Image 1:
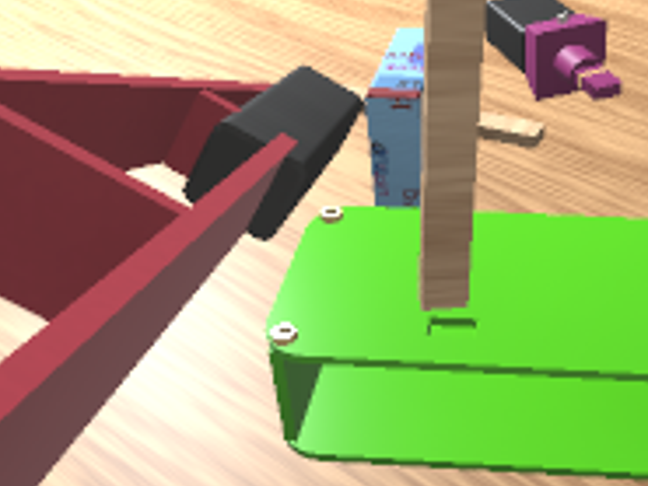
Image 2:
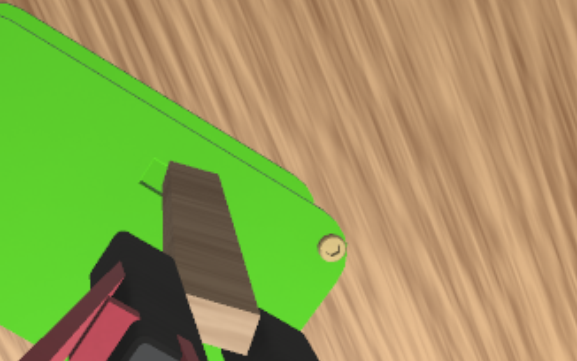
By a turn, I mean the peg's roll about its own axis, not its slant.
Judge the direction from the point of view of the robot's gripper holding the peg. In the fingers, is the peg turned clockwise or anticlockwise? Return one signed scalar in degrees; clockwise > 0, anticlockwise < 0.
-16

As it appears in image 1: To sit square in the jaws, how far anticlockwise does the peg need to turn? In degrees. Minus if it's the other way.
-16

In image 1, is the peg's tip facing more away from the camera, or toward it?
Away

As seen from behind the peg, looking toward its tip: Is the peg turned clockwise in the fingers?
No

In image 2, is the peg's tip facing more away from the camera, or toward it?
Away

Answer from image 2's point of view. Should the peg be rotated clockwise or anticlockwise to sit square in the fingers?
Clockwise
